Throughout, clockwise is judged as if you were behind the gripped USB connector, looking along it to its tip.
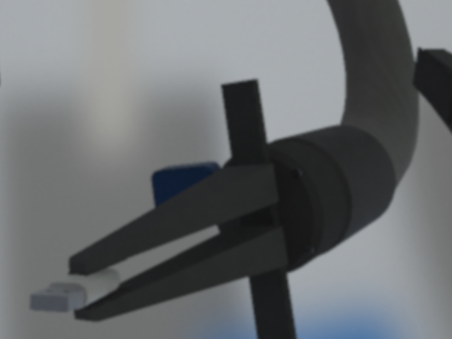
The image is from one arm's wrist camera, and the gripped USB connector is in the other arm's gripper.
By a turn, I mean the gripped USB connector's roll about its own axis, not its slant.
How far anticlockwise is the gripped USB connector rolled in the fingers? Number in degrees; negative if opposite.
6
